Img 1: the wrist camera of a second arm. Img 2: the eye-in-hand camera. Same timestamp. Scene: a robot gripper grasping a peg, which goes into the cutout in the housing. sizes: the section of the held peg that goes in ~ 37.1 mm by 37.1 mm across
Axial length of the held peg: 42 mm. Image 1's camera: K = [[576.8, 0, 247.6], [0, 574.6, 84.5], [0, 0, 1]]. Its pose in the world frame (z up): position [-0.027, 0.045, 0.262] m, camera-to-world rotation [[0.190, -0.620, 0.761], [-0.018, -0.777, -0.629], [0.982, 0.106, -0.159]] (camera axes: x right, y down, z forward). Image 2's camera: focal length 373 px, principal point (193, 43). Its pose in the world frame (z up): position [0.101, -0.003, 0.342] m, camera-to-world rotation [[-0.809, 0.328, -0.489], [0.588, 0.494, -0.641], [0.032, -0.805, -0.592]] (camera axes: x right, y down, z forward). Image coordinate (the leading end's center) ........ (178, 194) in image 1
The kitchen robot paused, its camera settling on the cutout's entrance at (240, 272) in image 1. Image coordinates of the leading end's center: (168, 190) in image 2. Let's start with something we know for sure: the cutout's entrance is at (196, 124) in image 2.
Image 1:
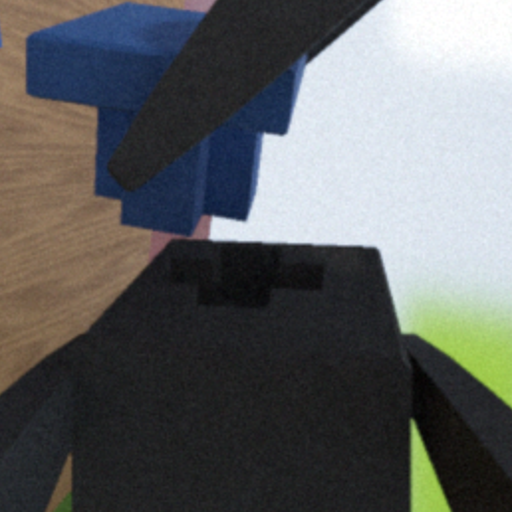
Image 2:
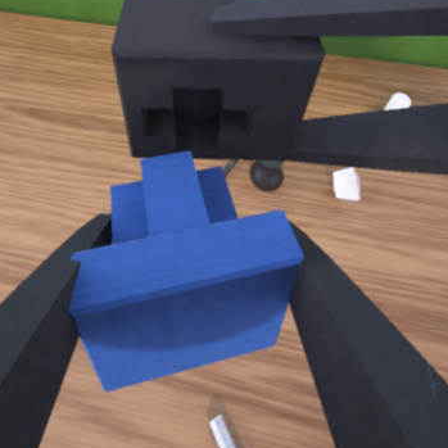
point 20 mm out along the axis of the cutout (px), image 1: (240, 186)
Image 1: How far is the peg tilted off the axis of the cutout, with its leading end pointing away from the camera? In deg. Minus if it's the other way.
+14
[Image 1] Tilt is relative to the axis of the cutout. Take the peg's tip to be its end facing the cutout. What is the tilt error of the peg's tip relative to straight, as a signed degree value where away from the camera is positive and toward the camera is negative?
+14°
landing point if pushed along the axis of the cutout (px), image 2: (171, 150)
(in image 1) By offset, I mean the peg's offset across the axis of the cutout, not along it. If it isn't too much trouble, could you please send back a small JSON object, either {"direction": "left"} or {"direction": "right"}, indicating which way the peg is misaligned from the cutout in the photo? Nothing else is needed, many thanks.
{"direction": "left"}
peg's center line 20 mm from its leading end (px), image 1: (184, 118)
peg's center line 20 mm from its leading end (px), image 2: (178, 248)
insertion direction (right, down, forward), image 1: [0.00, 1.00, 0.03]
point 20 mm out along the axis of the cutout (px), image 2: (196, 178)
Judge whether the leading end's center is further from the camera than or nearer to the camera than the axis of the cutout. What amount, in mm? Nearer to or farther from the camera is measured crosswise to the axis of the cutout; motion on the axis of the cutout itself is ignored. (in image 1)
12.9 mm further
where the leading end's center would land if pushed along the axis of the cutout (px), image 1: (178, 256)
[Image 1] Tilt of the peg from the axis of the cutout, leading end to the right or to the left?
left
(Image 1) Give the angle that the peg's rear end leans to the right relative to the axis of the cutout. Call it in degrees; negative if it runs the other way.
+5
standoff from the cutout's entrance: 15.6 mm
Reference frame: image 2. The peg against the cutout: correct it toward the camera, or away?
toward the camera
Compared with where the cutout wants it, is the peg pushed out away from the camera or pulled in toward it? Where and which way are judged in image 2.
Pushed out
